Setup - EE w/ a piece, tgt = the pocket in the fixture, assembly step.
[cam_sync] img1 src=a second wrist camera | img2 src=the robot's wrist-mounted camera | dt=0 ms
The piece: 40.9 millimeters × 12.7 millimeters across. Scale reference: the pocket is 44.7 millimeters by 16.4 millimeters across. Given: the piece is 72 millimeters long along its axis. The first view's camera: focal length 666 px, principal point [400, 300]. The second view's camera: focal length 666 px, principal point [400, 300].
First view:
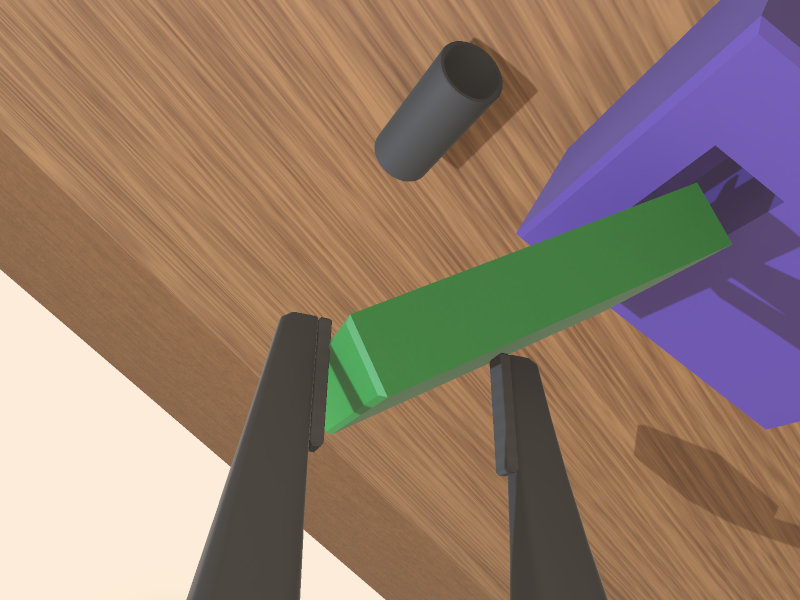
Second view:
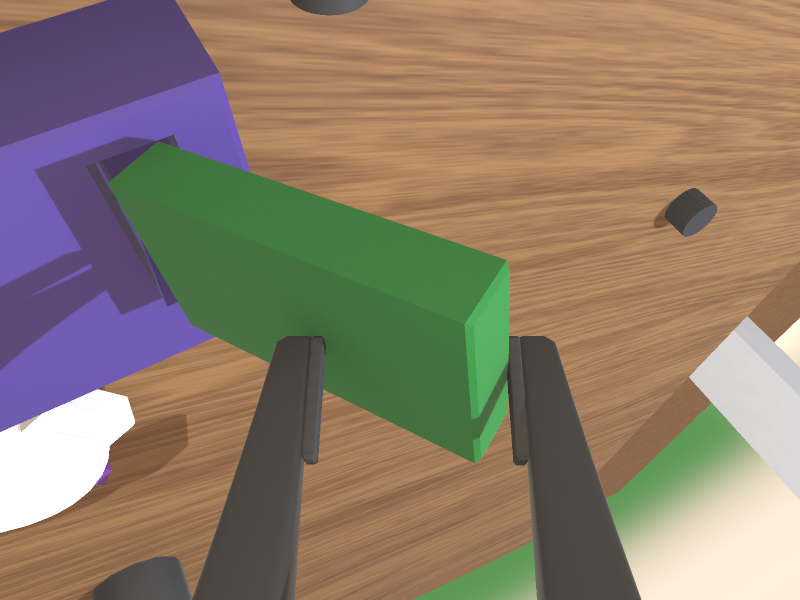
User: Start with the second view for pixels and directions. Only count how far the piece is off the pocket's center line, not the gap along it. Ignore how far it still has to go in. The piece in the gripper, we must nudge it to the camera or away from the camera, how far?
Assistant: Away from the camera, 2.5 mm.
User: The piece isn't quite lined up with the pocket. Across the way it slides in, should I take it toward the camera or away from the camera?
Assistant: away
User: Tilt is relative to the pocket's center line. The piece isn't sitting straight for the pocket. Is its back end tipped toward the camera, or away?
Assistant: Toward
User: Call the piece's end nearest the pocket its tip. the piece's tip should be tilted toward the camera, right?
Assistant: yes
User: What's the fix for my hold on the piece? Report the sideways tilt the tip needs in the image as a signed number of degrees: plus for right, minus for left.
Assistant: 31°
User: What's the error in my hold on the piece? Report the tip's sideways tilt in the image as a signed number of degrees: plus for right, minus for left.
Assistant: -31°
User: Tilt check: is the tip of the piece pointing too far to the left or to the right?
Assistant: left
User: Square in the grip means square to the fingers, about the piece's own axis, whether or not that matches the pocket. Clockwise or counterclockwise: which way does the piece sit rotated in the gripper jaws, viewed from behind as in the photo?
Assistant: Counterclockwise
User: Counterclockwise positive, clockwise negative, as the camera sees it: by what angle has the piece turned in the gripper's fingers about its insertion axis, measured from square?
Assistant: 11°
